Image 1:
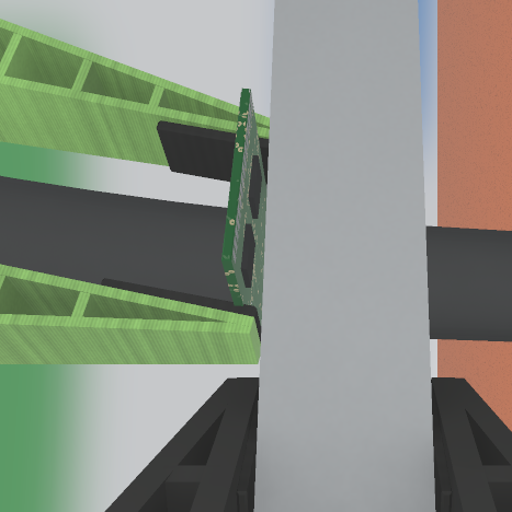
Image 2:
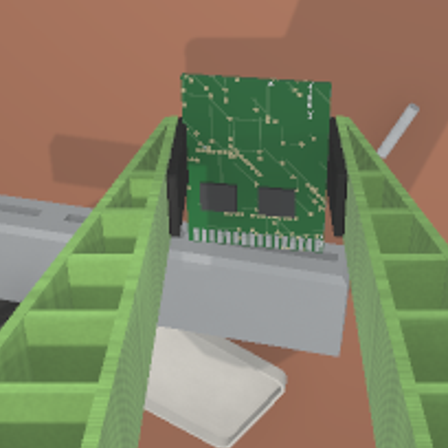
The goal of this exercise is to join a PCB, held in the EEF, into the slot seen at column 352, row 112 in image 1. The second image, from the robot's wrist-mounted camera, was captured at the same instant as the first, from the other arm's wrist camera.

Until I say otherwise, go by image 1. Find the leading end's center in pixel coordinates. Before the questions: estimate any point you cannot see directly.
(236, 169)
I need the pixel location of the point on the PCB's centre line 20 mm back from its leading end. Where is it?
(249, 230)
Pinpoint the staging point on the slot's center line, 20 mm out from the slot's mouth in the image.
(352, 180)
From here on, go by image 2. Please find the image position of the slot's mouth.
(274, 248)
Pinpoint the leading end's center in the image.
(255, 245)
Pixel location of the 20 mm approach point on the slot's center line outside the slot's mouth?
(277, 185)
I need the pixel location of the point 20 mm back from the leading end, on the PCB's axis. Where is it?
(255, 174)
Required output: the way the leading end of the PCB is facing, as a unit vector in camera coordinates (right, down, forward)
[0.00, 0.88, 0.47]
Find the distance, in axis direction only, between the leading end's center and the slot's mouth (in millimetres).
13.5
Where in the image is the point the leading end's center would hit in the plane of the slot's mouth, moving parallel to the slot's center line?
(253, 289)
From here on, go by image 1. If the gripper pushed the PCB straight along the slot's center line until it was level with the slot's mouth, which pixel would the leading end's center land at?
(225, 122)
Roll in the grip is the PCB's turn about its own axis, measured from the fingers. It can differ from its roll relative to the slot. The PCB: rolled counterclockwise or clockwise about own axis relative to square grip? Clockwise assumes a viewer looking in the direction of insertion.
clockwise
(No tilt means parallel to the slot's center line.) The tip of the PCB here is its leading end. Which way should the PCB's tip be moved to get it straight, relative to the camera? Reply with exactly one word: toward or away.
toward
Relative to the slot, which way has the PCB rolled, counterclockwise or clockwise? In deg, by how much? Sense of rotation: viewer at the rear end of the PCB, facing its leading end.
2° counterclockwise
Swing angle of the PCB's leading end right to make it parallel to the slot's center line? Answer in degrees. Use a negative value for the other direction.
0
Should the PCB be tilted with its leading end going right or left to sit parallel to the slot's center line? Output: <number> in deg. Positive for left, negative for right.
0
